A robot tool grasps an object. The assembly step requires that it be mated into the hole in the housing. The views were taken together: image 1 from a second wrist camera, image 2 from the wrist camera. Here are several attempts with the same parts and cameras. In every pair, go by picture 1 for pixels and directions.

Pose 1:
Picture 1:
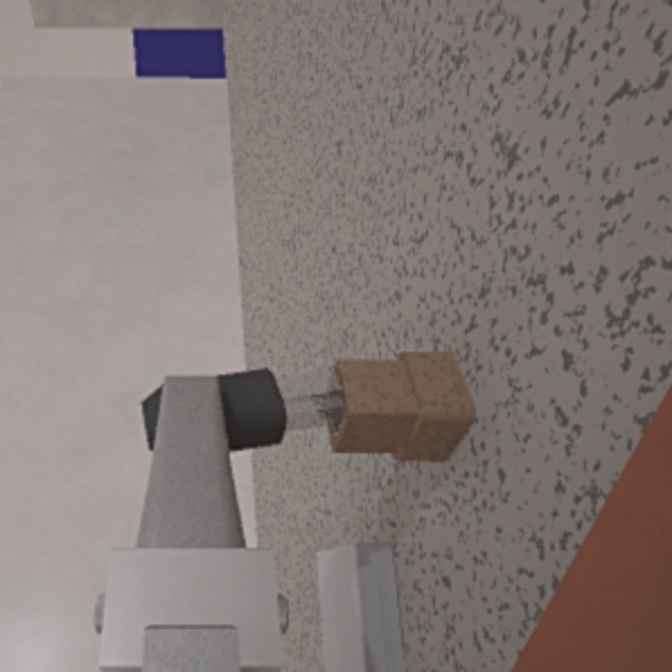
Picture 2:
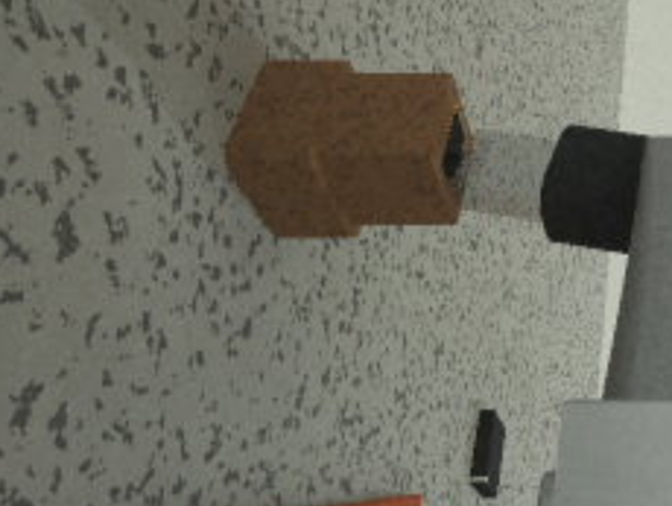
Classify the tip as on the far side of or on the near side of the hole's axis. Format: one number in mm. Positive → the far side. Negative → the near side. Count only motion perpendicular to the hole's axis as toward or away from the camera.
-3

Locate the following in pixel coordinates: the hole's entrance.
[335, 406]

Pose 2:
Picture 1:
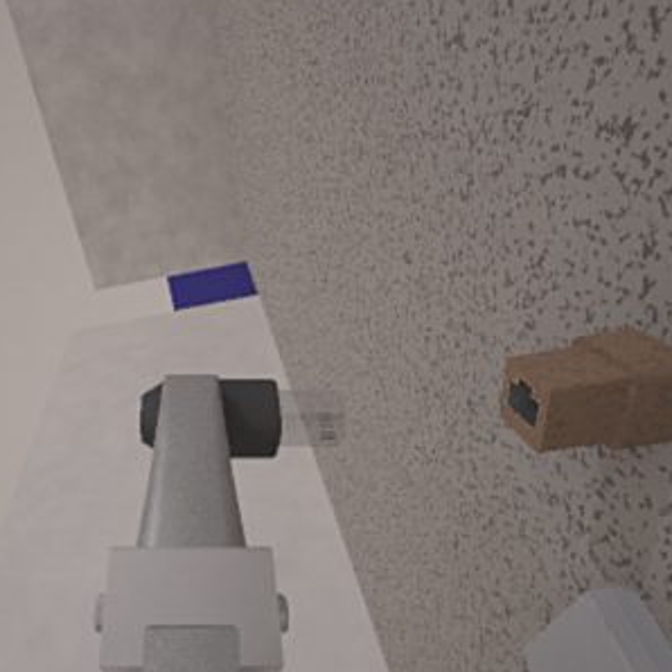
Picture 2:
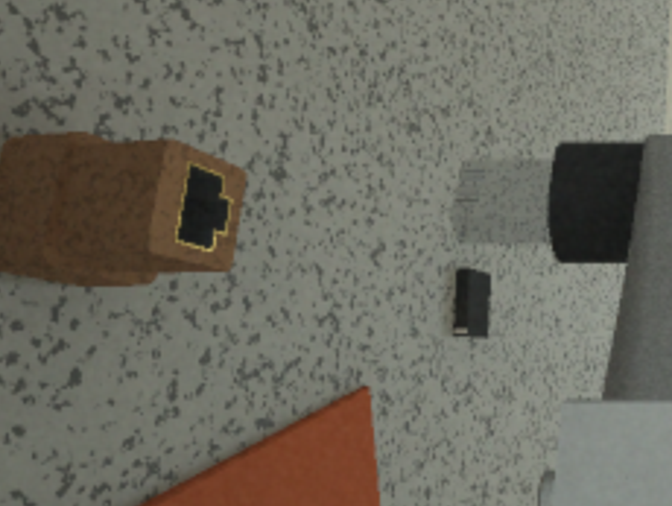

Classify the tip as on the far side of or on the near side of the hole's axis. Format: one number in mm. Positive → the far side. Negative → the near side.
-2

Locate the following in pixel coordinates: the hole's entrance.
[522, 404]

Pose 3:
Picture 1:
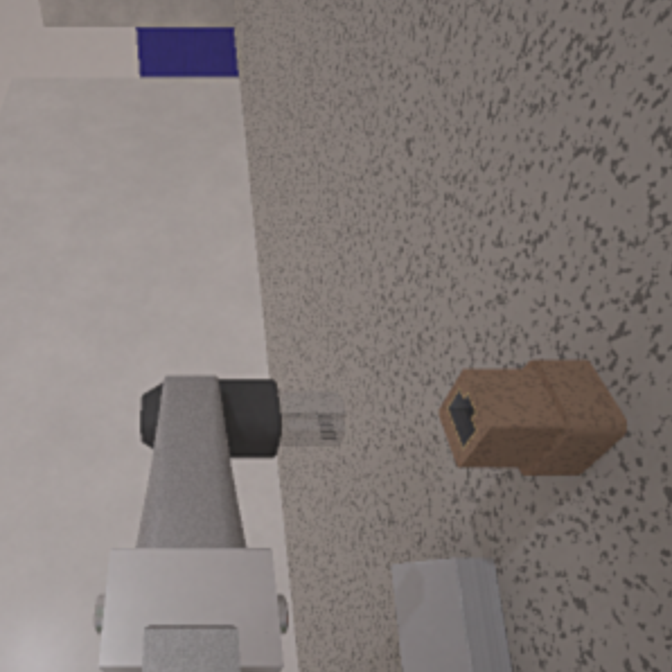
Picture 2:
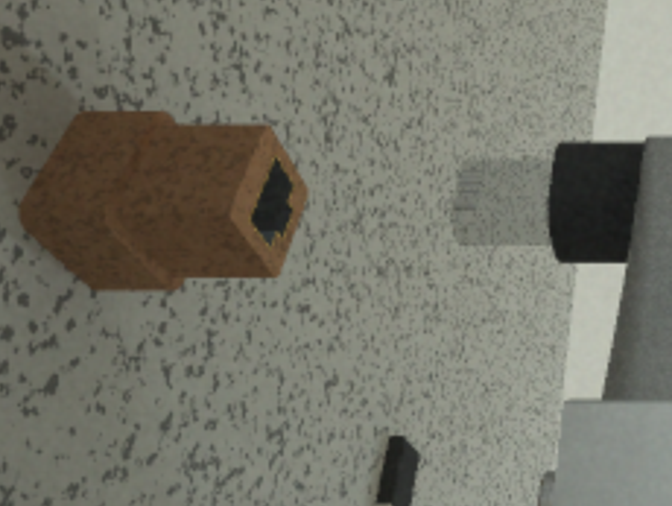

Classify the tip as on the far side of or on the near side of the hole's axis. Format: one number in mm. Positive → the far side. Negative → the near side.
0

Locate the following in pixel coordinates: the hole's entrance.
[461, 418]

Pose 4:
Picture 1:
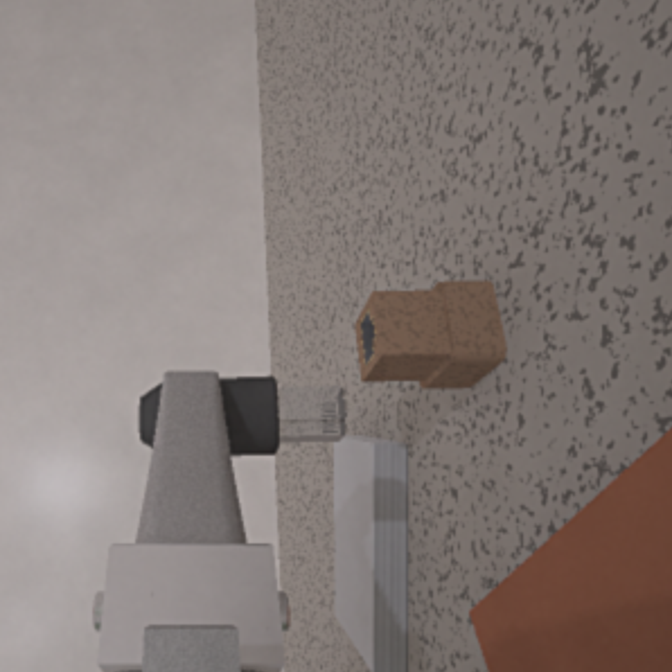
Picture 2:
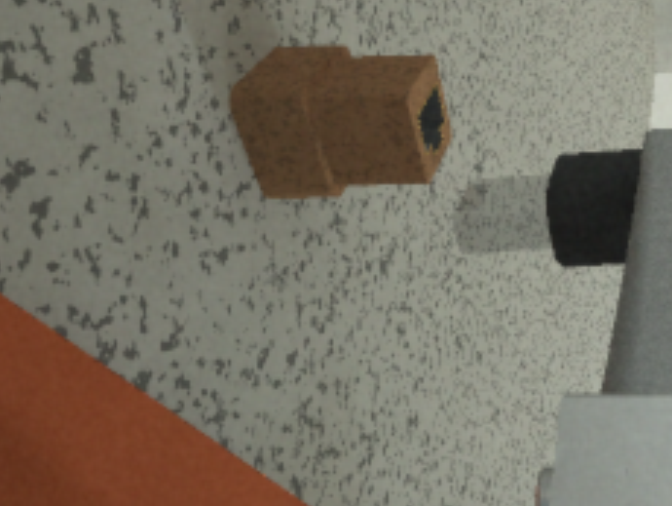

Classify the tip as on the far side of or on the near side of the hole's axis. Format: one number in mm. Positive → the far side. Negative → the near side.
-14

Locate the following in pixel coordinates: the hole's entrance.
[367, 338]

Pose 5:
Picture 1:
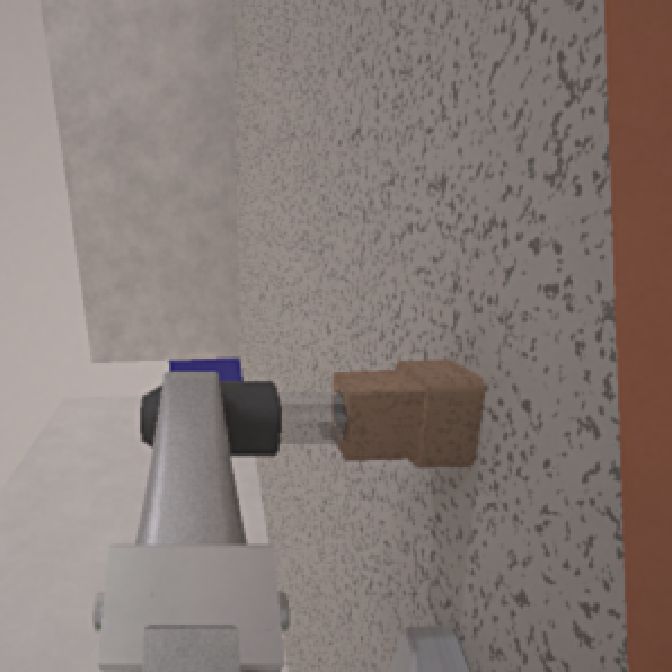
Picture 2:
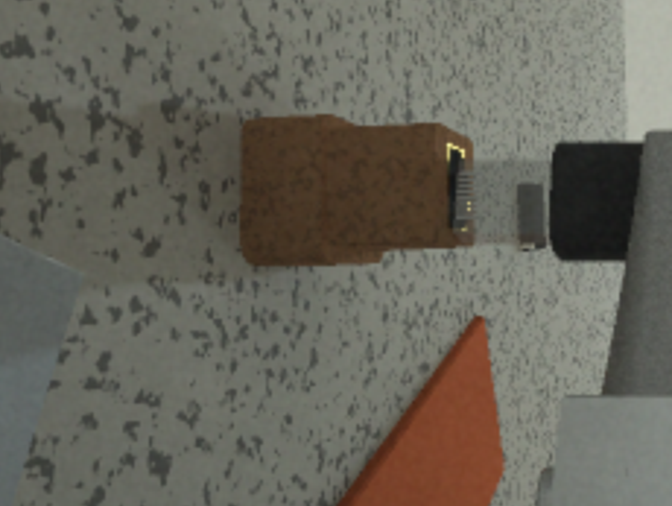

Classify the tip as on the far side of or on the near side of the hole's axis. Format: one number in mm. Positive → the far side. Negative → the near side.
-2

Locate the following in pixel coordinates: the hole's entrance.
[339, 415]

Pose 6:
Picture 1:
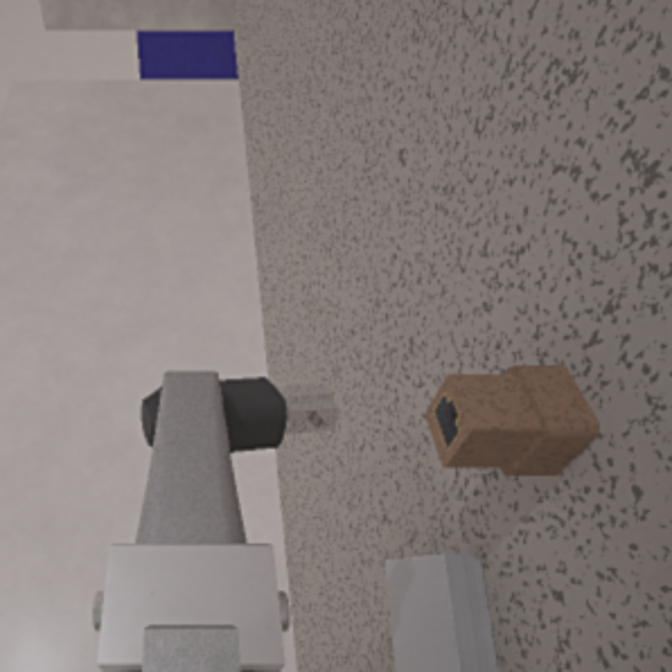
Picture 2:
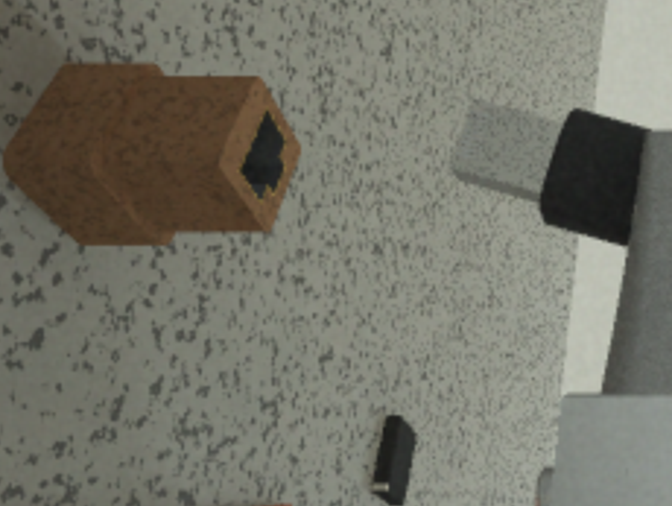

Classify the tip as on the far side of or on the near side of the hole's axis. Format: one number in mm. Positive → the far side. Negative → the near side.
2

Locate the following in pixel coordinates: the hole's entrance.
[446, 421]
